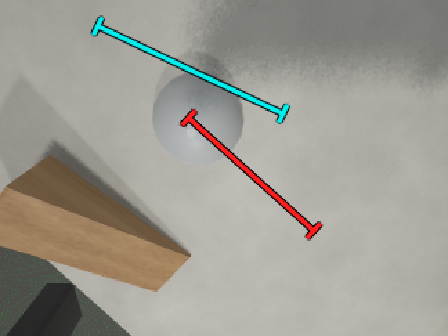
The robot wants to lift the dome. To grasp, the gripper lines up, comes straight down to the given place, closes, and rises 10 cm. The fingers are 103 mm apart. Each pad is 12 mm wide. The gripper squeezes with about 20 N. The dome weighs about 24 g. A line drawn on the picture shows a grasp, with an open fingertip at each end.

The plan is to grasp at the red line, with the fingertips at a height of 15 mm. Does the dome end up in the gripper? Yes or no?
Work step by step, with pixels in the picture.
Open fingertips: (188, 118) and (313, 230)
Way in: a finger hits the dome at (180, 124).
Answer: No
